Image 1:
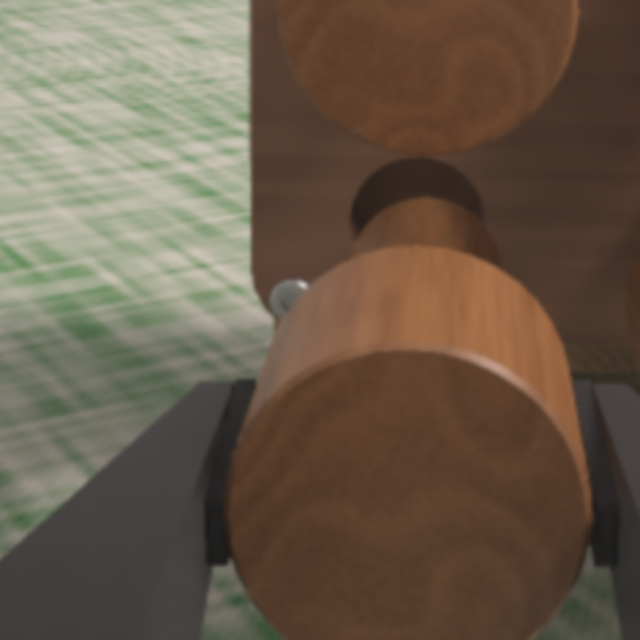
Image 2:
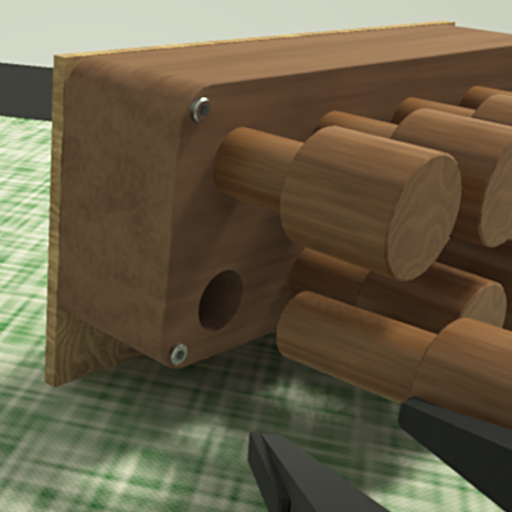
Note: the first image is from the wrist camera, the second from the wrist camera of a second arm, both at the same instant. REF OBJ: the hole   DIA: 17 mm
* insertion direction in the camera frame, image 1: [-0.01, -0.28, 0.96]
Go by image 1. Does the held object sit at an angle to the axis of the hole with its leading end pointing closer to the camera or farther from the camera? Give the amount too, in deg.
farther, 4°
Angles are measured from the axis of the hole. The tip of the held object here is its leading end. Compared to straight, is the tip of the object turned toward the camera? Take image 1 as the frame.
No
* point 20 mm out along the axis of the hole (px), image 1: [417, 277]
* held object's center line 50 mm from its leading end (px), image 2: [495, 398]
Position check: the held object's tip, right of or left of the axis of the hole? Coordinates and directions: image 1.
right
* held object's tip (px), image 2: [299, 324]
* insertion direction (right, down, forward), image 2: [-0.65, -0.34, 0.68]
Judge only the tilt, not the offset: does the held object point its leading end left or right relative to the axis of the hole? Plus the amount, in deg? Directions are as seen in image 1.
right, 1°
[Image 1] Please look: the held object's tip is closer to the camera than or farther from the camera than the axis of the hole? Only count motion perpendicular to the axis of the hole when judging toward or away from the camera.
closer
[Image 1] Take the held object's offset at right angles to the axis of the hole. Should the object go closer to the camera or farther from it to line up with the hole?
Farther
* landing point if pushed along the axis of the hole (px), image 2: [224, 291]
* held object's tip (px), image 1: [425, 270]
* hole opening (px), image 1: [417, 221]
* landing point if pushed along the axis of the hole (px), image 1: [424, 204]
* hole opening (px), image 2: [220, 300]
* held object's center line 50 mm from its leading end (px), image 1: [413, 439]
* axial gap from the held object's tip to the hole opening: 24.2 mm
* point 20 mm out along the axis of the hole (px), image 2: [281, 328]
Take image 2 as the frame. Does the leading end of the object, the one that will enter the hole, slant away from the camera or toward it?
away
